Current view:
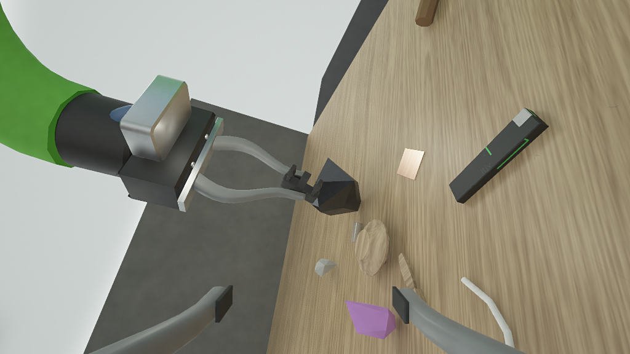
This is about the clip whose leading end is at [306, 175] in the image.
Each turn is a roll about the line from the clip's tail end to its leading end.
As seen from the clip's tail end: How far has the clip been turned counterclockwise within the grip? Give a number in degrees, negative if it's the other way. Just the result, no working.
16
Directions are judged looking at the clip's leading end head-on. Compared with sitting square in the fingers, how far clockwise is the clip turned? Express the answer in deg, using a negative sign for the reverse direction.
16
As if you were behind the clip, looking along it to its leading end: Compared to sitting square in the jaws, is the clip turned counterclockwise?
Yes
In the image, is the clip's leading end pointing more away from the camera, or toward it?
Toward
